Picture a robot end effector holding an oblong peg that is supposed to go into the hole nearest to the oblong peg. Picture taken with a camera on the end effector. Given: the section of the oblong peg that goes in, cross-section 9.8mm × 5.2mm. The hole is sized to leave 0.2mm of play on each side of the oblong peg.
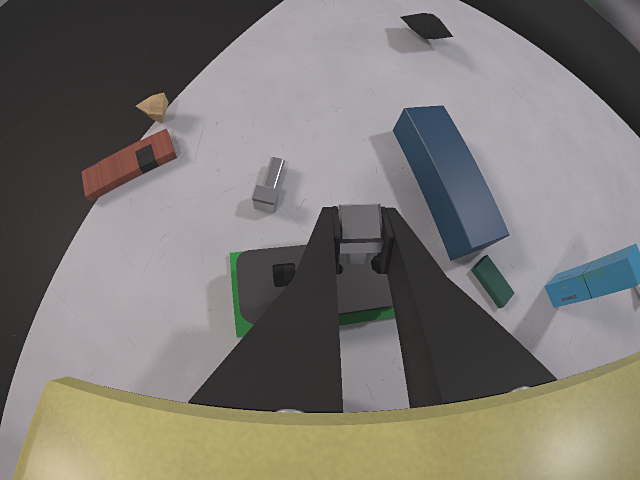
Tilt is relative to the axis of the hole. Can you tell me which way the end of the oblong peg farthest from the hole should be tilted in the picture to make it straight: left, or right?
Right

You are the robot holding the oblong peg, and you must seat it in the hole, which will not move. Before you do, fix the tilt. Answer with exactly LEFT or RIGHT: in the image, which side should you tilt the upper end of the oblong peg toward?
RIGHT

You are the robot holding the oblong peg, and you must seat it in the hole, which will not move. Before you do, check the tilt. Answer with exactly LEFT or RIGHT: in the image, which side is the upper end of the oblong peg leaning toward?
LEFT

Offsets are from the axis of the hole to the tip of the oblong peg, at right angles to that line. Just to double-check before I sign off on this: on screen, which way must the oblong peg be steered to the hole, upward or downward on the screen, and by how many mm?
Upward, 2 mm

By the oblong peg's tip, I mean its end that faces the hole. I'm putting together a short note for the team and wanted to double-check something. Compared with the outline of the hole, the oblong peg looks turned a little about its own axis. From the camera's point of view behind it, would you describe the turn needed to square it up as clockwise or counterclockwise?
Counterclockwise

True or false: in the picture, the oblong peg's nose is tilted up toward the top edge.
False

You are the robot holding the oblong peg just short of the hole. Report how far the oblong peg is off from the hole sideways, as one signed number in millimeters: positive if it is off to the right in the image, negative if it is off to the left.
+4 mm

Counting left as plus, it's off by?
-4 mm

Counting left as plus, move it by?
4 mm
